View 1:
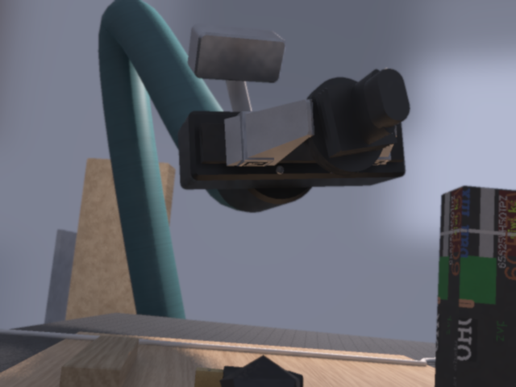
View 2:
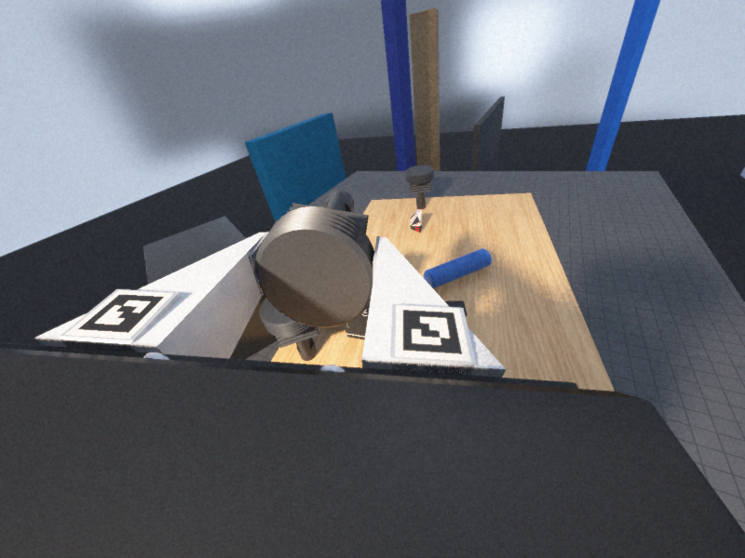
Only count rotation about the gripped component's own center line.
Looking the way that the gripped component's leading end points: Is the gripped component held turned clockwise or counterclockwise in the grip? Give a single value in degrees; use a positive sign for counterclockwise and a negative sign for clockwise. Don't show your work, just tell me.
-8
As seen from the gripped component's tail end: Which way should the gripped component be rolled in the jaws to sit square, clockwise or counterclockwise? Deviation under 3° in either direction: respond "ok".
Counterclockwise
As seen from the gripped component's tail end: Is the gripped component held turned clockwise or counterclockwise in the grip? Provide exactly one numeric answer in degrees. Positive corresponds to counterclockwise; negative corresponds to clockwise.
-8
